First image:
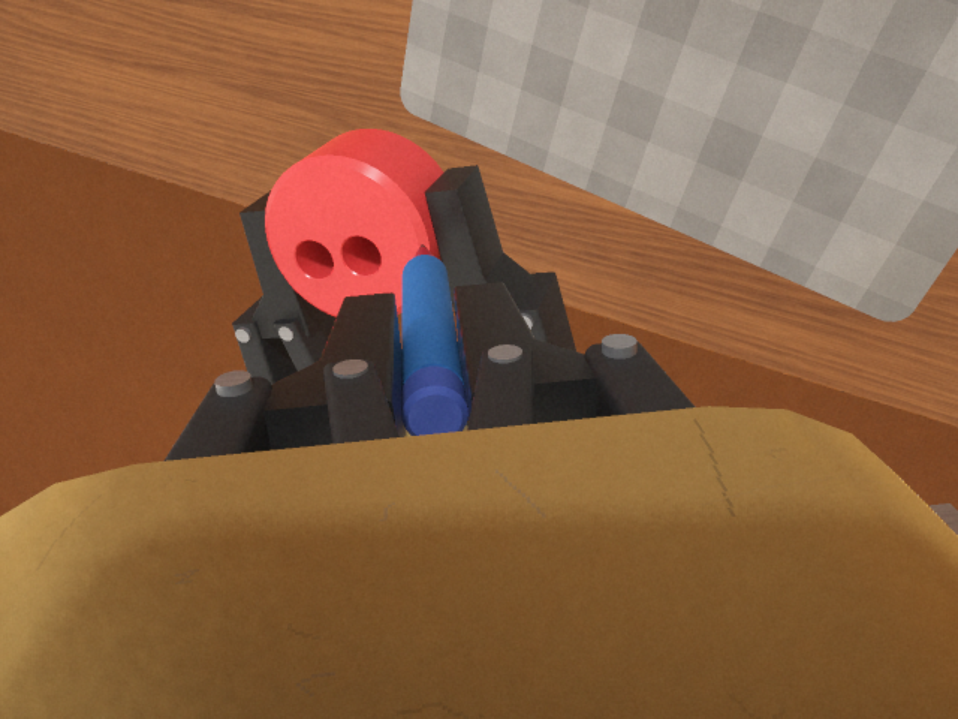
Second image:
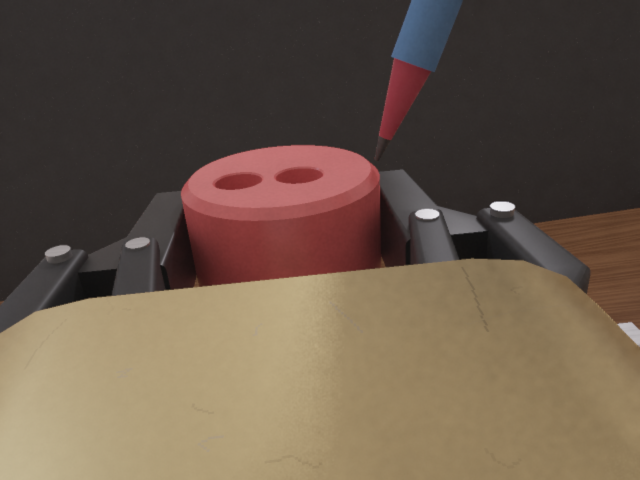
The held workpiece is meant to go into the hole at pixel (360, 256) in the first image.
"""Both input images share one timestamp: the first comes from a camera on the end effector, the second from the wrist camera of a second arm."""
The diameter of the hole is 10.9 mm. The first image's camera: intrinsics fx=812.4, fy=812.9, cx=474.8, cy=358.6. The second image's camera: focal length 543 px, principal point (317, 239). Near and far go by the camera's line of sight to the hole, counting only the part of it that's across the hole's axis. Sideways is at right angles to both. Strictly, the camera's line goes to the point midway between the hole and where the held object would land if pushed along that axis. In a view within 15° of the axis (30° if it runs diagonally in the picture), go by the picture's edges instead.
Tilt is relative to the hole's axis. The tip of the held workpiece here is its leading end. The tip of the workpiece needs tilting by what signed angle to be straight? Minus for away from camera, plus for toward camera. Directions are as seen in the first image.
+20°
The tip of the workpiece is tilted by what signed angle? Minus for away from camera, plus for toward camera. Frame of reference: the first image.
-20°
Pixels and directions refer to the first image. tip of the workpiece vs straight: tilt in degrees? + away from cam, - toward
+20°
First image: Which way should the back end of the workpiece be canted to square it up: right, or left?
It should be canted left.
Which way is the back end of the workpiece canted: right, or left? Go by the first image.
It's canted right.
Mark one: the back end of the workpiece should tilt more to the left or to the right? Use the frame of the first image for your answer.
left
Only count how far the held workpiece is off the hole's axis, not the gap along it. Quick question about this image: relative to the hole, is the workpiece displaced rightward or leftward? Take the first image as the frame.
It's displaced rightward.
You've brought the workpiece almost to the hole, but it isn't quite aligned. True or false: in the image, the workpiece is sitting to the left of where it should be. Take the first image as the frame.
False
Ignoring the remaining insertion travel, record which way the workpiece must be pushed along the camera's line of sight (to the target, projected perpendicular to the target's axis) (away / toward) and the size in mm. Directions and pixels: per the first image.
Away, 15.8 mm
